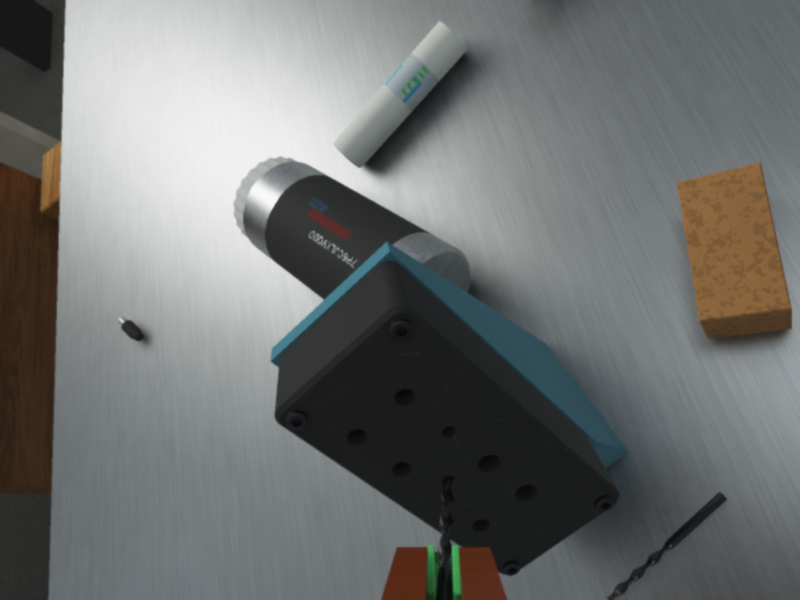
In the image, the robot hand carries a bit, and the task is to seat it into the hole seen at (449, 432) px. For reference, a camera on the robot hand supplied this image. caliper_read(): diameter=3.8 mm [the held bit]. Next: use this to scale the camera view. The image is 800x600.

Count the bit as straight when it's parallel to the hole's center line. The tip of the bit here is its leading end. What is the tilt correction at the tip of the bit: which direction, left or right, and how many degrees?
Left, 10°
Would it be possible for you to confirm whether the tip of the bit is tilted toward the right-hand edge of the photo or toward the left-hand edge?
It is tilted toward the right-hand edge.
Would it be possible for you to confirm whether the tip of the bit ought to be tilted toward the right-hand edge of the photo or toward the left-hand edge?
It ought to be tilted toward the left-hand edge.
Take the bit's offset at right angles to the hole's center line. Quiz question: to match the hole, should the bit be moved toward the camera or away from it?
Toward it
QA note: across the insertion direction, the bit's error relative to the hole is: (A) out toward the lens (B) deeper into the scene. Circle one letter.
B
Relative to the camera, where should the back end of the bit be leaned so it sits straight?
Away from the camera
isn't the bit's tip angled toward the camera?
no
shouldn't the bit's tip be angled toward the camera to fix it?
yes
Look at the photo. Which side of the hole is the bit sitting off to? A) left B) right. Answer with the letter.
A
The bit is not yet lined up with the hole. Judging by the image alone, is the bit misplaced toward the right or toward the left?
Toward the left
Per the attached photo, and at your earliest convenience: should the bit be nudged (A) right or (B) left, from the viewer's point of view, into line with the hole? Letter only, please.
A
